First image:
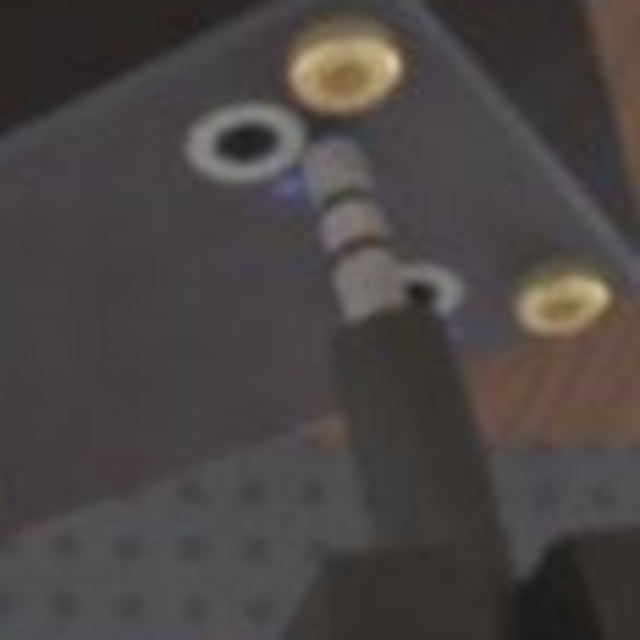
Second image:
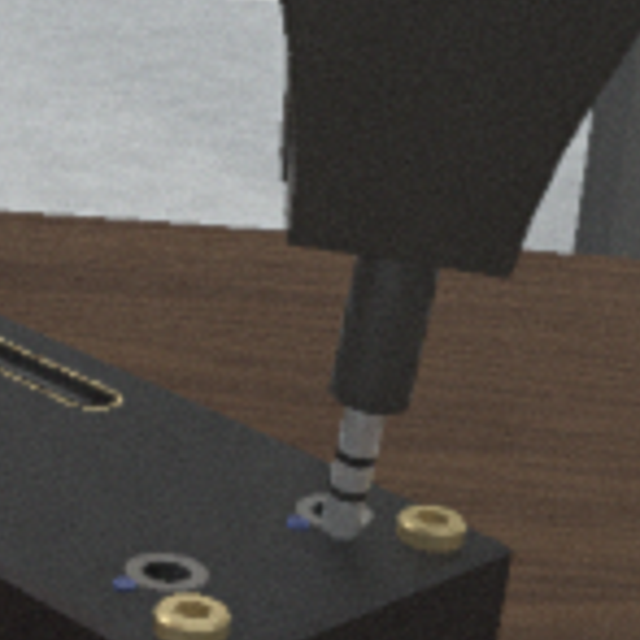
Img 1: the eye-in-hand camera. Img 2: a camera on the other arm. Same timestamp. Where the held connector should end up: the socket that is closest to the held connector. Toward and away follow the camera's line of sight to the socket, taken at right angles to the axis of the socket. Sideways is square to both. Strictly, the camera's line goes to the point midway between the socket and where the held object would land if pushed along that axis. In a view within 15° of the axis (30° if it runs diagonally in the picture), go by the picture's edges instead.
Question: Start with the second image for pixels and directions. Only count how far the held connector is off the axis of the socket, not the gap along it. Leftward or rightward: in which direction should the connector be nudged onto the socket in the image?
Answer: Leftward
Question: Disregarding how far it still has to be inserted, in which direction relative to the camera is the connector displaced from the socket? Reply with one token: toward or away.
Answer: toward
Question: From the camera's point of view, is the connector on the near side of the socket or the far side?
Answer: The near side.
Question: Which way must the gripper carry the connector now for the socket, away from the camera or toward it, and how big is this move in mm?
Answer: Away from the camera, 5.0 mm.
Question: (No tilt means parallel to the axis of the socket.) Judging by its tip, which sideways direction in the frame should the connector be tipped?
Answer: Right
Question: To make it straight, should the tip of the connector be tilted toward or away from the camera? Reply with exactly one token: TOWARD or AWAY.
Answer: TOWARD
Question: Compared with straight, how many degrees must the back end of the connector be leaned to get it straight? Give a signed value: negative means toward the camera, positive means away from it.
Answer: +6°
